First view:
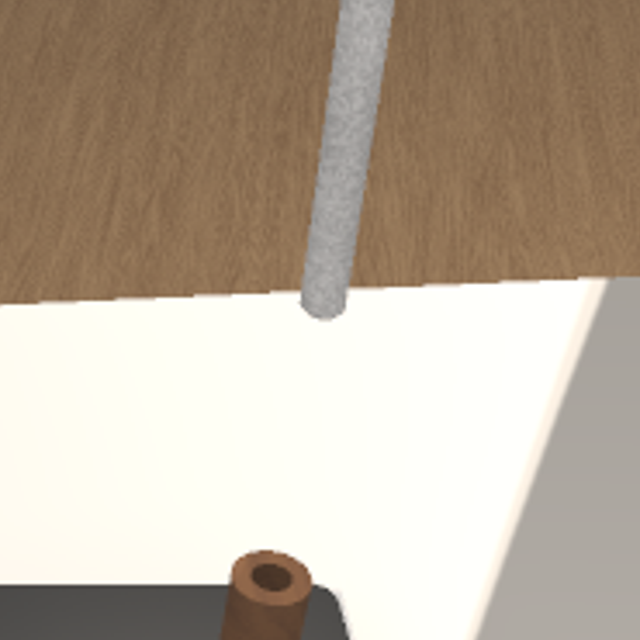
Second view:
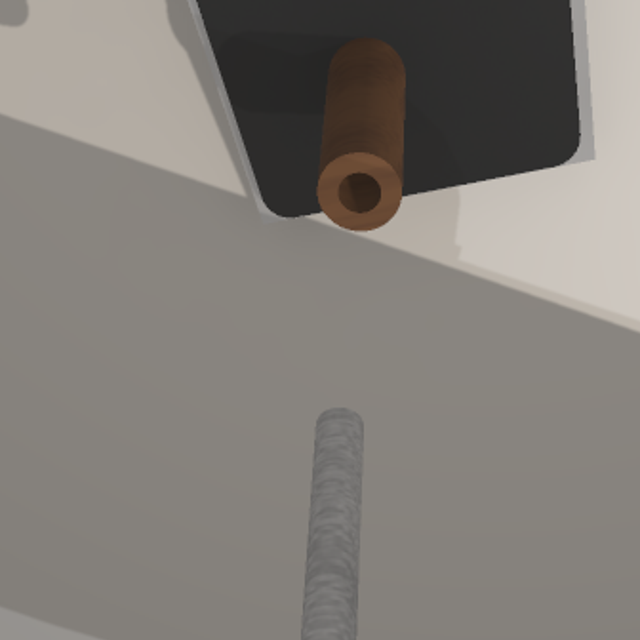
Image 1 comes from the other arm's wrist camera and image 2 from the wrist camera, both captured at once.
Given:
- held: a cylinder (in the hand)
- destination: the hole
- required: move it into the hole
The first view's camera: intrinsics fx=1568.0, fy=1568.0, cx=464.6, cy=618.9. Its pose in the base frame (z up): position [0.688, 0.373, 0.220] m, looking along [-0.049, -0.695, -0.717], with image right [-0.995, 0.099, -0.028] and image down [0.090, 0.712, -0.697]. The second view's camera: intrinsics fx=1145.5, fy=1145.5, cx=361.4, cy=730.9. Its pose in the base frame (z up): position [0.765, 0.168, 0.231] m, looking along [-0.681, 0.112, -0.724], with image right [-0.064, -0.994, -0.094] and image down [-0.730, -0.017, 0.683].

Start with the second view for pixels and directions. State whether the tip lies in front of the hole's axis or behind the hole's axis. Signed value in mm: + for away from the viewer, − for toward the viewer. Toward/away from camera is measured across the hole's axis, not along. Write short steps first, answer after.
The second view: tip at (340, 422), hole at (359, 193)
The first view: tip at (321, 310), hole at (271, 577)
Let g be the gap along the axis, d the offset away from the second view's camera, and s the offset to the right in the second view
s ≈ -0.7 mm
In the second view it looks 27.2 mm out along the axis: 0.54 g + 0.84 d = 27.2
In the first view it looks 37.7 mm out along the axis: 0.75 g + 0.66 s = 37.7
Solving: g = 50.9 mm, d = -0.3 mm
=> -0.3

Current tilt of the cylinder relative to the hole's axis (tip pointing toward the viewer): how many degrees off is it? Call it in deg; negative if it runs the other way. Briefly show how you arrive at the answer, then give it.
Tip at (340, 422)
30 mm back along its center line: (330, 596)
If it were straight, that would be at (328, 602)
The difference has a component of 5.9 px toward the viewer
At about 5.37 px/mm, that's 5.9 / 5.37 = 1.1 mm
Its rear end leans asin(1.1 / 30) = 2° that way, so its tip points away from the viewer
=> -2
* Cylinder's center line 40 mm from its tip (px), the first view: (363, 28)
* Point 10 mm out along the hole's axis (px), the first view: (281, 529)
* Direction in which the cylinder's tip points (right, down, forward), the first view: [-0.19, 0.74, 0.65]
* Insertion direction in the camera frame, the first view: [-0.22, 0.72, 0.65]
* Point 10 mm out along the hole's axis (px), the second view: (357, 233)
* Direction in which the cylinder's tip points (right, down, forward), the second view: [0.03, -0.83, 0.56]
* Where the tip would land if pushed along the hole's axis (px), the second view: (355, 191)
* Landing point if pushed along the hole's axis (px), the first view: (270, 580)

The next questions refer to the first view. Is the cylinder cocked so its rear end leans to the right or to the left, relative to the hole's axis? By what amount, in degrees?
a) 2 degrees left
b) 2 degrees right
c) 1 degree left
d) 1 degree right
a

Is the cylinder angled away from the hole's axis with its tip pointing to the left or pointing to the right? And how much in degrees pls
Right, 2 degrees
